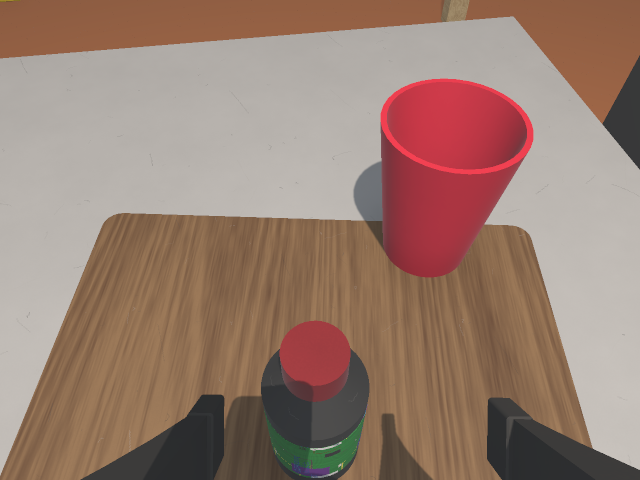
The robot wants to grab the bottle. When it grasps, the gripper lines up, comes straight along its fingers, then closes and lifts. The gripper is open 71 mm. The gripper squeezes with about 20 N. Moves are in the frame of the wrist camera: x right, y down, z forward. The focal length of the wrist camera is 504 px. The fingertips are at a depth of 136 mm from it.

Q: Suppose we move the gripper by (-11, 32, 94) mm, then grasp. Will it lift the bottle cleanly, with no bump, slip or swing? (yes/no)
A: yes

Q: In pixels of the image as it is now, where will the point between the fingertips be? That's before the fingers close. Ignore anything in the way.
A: (316, 421)

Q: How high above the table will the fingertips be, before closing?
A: 57 mm
